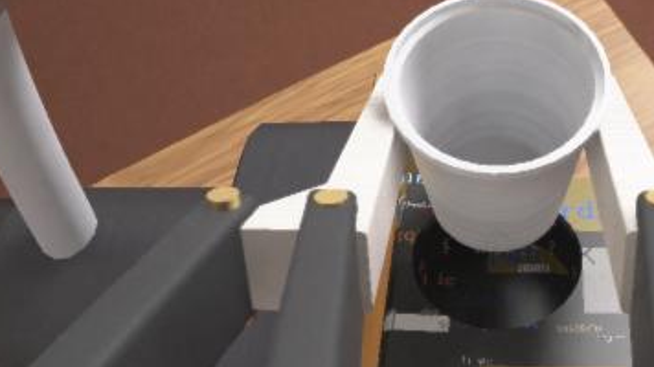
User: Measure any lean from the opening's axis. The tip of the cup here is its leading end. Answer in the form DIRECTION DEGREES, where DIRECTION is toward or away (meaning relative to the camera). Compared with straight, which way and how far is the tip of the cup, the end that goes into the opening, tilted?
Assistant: away 10
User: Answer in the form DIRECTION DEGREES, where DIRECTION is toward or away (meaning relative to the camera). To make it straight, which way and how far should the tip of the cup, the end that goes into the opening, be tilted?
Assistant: toward 10
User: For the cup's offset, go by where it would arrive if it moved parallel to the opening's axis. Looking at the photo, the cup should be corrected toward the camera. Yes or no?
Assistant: Yes
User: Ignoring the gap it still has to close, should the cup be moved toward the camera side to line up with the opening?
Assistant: Yes
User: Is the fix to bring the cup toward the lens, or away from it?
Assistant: Toward the lens, 13.0 mm.
